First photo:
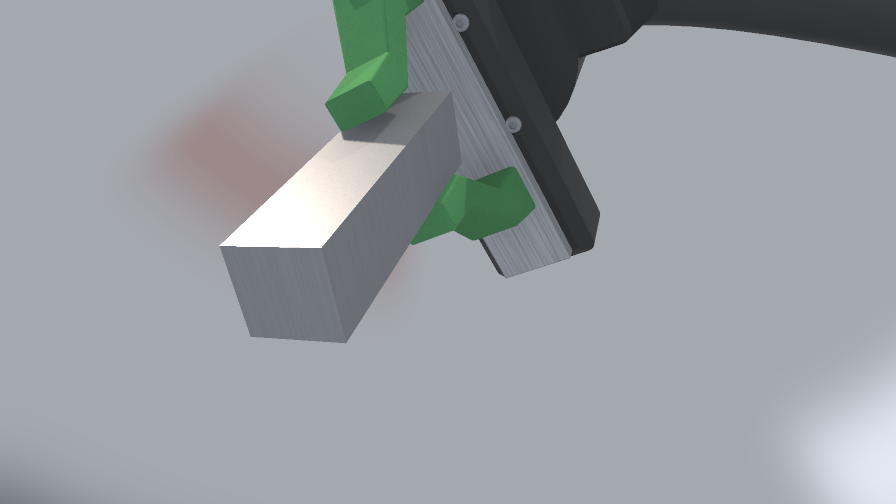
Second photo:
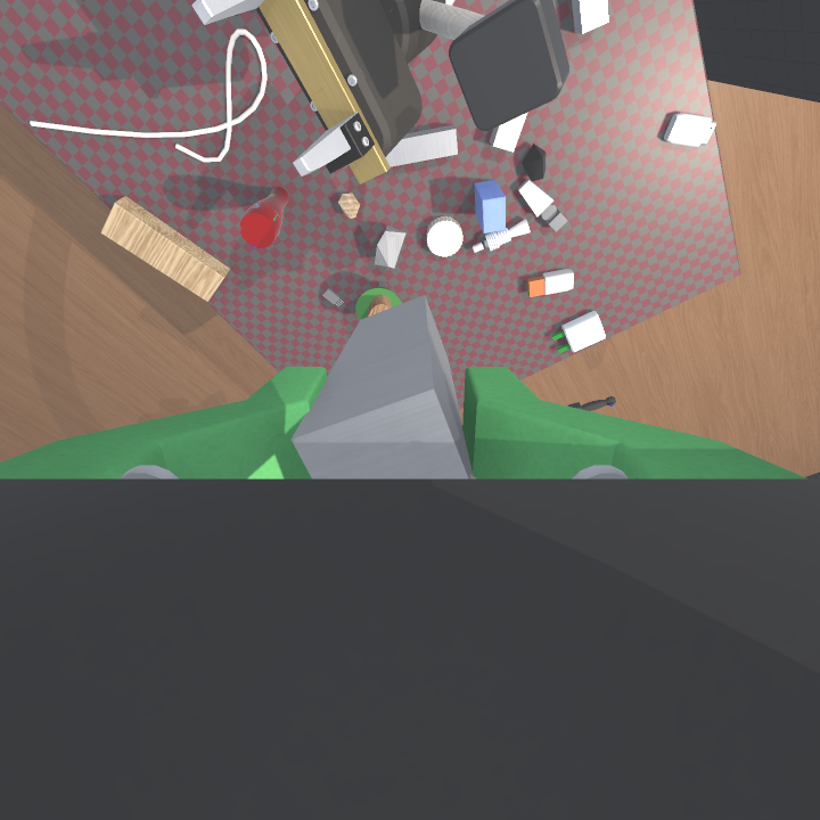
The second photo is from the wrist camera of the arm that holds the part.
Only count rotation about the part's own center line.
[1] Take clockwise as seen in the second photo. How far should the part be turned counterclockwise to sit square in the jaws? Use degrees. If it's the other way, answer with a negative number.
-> -21
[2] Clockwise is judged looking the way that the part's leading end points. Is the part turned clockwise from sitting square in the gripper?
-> No
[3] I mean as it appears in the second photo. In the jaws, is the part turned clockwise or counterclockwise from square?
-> Counterclockwise
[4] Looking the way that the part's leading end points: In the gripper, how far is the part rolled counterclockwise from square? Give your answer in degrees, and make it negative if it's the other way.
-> +21
